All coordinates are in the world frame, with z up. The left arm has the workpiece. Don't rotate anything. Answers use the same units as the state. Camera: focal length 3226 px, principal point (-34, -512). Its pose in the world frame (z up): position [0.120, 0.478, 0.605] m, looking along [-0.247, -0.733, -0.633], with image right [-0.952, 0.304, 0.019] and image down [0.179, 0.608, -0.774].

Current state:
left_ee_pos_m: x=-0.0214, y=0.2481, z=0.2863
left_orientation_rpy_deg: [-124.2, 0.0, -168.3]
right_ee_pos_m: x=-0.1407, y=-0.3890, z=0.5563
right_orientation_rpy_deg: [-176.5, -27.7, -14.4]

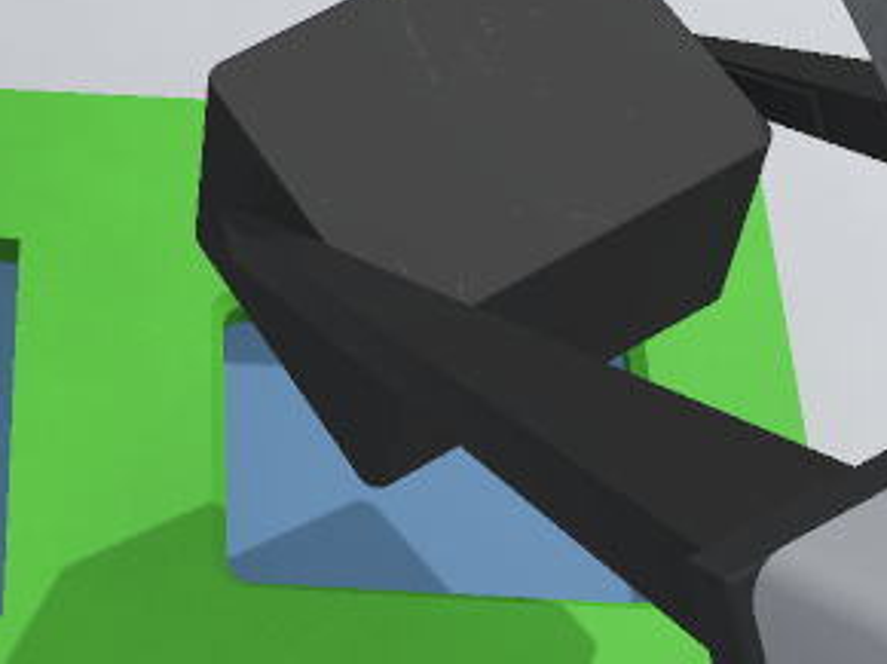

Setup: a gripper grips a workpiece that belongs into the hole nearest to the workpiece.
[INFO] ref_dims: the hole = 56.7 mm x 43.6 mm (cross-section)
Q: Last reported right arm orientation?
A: [-176.5, -27.7, -14.4]
